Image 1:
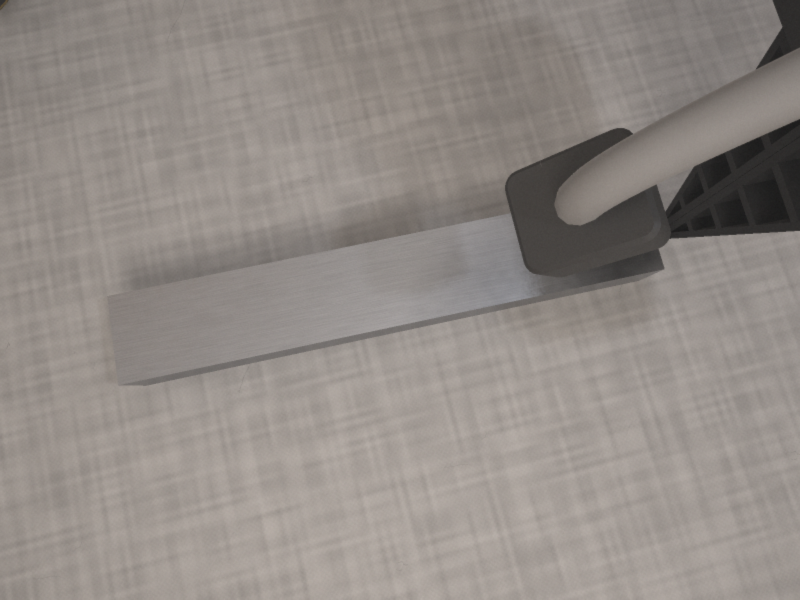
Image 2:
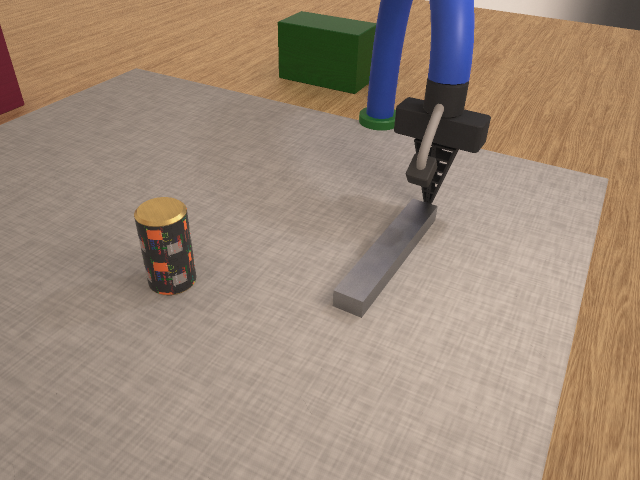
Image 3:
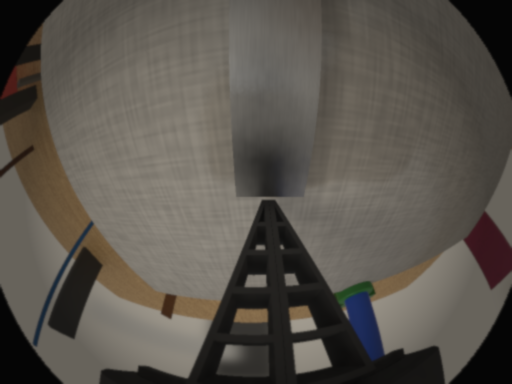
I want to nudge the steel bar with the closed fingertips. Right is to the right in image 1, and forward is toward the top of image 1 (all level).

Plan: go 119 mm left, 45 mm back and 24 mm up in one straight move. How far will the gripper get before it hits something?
About 12 mm
